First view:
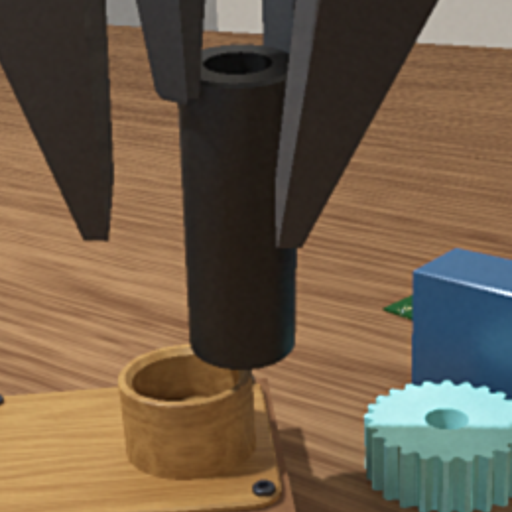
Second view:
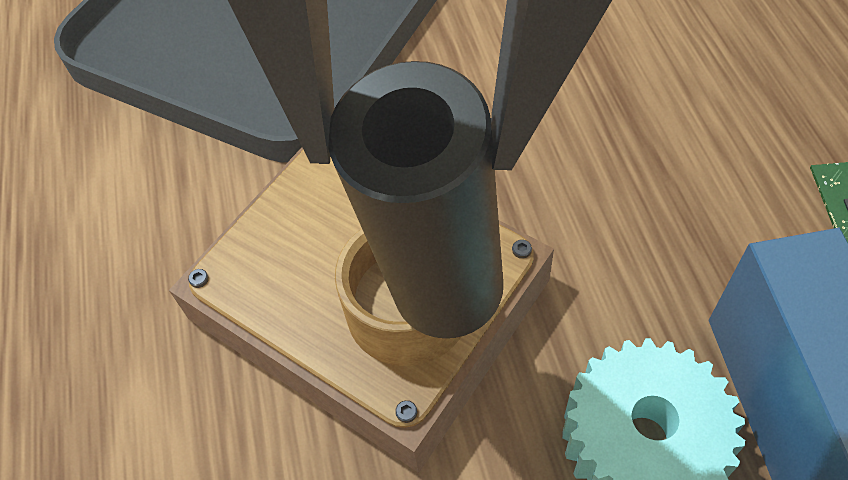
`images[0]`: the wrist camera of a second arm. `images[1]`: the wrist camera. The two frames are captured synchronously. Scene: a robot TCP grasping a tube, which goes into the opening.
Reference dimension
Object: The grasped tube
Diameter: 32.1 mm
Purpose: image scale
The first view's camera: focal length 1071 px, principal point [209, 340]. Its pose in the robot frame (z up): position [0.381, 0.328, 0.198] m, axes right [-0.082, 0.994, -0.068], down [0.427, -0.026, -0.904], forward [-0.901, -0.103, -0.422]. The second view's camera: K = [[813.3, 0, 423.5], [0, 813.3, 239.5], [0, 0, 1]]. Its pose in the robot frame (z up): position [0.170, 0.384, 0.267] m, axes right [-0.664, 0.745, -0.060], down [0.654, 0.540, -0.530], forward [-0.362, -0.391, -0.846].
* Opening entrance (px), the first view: [184, 372]
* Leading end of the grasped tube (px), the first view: [242, 340]
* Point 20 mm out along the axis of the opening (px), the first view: [179, 313]
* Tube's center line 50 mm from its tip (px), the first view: [239, 188]
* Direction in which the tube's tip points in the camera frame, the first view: [0.03, 0.84, 0.55]
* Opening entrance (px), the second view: [401, 270]
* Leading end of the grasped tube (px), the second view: [447, 284]
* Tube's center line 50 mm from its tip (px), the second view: [428, 208]
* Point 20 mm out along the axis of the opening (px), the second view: [395, 235]
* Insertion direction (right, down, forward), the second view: [0.06, 0.53, 0.85]
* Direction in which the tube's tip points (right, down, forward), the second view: [0.12, 0.41, 0.91]
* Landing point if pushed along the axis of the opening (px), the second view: [448, 301]
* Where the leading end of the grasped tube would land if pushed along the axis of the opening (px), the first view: [244, 369]
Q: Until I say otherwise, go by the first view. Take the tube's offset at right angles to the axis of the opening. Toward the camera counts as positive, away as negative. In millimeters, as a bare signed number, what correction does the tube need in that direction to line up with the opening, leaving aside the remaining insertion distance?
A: -0.7
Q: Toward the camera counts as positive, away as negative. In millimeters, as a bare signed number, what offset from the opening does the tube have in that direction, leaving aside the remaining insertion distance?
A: 0.7
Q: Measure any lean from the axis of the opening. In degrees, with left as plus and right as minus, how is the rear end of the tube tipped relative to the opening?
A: -2°
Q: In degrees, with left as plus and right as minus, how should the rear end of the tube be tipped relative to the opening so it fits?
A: +2°
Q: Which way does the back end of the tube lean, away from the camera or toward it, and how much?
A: Toward the camera, 8 degrees.
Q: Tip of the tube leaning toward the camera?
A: No
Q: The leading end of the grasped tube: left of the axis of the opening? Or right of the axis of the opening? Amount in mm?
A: Right, 18.2 mm
